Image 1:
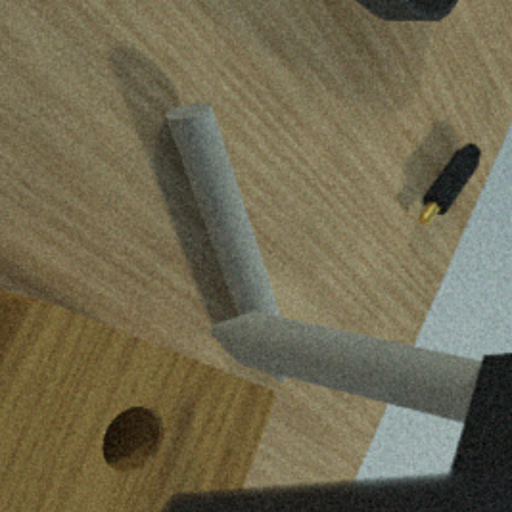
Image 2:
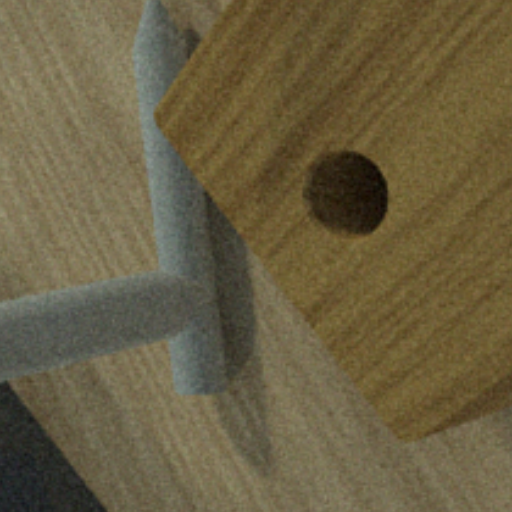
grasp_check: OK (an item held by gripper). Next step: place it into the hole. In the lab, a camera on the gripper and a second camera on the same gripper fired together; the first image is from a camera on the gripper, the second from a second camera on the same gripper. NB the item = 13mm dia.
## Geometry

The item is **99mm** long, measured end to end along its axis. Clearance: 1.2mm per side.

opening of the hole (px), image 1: [133, 439]
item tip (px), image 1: [216, 330]
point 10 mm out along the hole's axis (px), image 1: [162, 449]
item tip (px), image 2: [206, 293]
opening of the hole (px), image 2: [344, 195]
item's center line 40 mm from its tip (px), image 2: [41, 332]
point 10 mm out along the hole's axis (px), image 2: [306, 202]
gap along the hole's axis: 9 mm
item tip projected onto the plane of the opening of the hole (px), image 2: [238, 286]
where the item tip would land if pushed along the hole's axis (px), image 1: [190, 324]
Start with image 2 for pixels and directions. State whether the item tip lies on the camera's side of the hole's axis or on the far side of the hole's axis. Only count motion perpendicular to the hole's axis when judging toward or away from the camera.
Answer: far side
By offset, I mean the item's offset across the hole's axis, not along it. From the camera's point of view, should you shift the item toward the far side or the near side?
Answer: The near side
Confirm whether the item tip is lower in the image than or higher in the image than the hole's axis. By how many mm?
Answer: lower, 12 mm
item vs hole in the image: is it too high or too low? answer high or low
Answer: low
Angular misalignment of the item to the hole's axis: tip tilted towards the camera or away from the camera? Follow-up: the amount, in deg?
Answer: 0°
